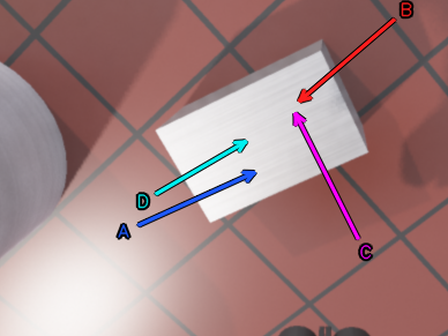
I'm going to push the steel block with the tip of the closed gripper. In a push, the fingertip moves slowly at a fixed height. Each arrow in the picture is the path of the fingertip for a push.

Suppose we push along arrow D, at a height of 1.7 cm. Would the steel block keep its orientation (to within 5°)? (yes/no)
yes
